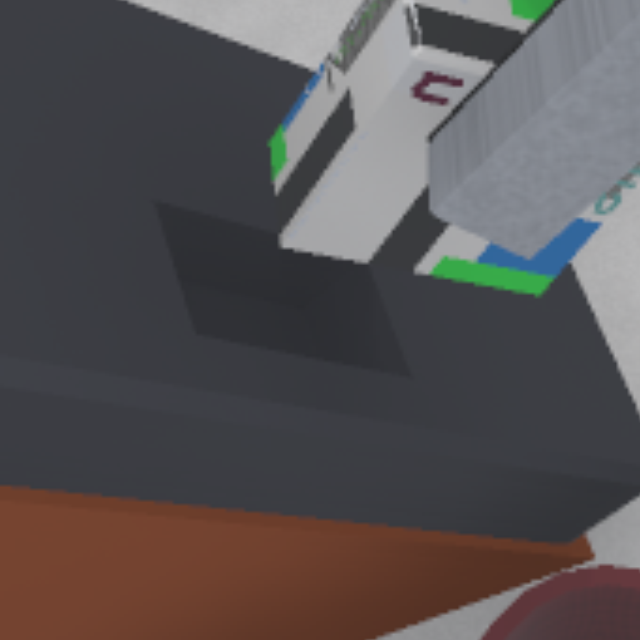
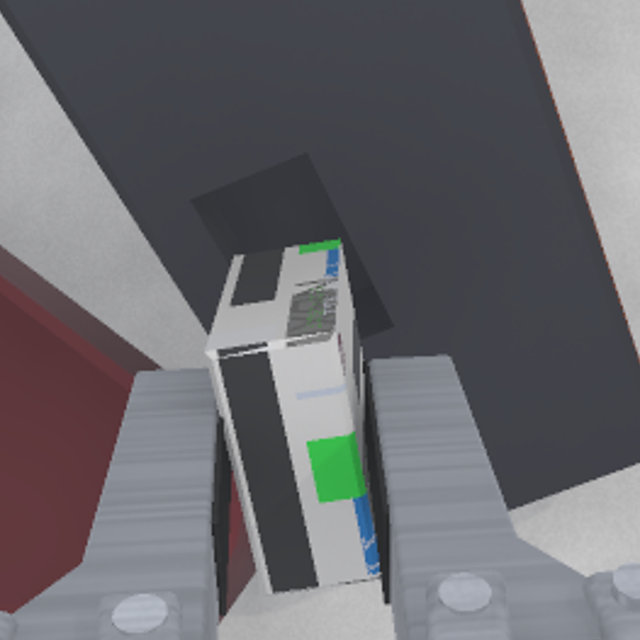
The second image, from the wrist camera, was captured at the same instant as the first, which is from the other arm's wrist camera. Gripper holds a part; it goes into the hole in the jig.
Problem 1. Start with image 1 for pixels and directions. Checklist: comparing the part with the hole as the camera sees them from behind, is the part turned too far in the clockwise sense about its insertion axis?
Yes

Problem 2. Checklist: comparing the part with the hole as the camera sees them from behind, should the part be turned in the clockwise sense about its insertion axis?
No

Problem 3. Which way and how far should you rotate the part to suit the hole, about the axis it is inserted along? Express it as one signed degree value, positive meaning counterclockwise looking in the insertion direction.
+13°

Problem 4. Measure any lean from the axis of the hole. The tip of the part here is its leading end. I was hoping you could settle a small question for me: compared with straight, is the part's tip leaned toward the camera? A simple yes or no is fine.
No

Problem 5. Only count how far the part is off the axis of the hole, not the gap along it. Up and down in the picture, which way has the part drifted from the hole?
Down

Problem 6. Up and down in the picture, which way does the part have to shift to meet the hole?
Up

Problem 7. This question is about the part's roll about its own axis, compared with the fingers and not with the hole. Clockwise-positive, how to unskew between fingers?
+8°

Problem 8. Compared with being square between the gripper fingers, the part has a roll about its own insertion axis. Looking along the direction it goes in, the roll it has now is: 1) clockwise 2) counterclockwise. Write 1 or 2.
2

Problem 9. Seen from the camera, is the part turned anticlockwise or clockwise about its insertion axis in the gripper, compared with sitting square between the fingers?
Anticlockwise

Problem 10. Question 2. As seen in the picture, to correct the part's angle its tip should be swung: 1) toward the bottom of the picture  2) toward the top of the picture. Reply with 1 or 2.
2

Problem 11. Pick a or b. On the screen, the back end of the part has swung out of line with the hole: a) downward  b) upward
b

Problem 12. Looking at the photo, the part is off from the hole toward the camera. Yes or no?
No

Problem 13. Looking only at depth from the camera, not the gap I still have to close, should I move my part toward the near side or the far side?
Toward the near side.

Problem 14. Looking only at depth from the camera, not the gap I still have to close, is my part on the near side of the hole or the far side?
It's on the far side.
